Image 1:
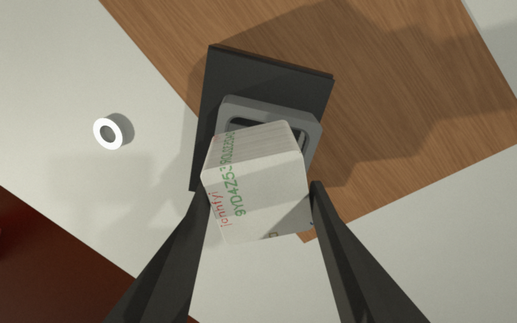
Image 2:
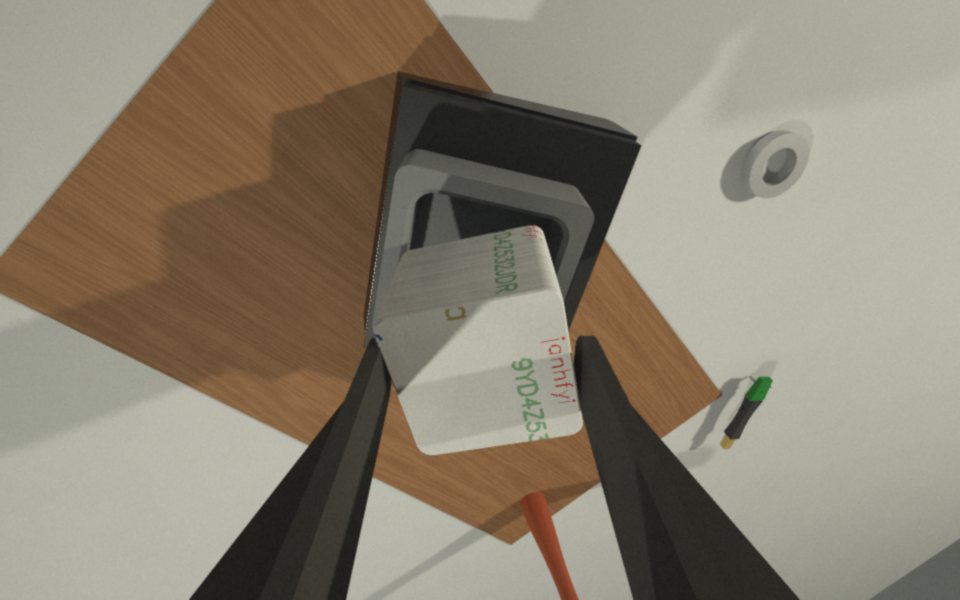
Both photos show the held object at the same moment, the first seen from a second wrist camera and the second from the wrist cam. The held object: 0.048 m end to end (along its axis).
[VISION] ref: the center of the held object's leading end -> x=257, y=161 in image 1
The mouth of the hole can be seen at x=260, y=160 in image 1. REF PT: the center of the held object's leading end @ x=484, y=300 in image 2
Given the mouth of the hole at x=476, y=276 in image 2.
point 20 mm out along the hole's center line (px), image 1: x=261, y=173
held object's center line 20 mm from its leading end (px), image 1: x=258, y=175
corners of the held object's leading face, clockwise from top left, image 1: x=210, y=135, x=287, y=118, x=299, y=184, x=231, y=198
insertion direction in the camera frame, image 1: [-0.01, -0.45, 0.89]
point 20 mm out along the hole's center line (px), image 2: x=476, y=301
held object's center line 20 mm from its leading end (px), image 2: x=483, y=329
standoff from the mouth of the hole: 11 mm
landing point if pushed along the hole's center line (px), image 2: x=483, y=287
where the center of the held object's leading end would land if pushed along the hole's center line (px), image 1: x=256, y=154

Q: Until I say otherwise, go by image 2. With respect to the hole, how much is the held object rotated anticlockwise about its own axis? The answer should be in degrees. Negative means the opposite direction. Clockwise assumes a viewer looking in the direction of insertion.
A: +26

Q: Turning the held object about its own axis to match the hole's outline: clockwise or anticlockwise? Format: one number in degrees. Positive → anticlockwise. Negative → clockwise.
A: -26

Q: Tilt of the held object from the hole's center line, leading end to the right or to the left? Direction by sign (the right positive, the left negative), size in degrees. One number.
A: +1

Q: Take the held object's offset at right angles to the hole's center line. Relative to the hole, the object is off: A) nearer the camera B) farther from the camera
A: B

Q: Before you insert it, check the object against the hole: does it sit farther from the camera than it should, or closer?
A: Farther

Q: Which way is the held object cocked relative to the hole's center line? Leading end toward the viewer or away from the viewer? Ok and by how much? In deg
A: 0°

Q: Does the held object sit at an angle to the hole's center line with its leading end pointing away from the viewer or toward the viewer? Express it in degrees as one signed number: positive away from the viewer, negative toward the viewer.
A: 0

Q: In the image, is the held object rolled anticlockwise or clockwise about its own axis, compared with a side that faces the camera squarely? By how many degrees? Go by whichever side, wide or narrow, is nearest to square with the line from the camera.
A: 13° anticlockwise

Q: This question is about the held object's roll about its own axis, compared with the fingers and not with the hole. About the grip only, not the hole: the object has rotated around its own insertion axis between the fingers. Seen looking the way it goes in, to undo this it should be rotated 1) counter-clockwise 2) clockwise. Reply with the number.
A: 2

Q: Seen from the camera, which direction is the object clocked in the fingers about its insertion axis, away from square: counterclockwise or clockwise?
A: counterclockwise

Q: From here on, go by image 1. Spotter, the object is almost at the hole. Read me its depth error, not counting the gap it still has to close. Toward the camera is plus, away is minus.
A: +5 mm

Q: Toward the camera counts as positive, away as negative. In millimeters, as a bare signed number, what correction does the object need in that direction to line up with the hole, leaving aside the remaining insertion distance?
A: -5
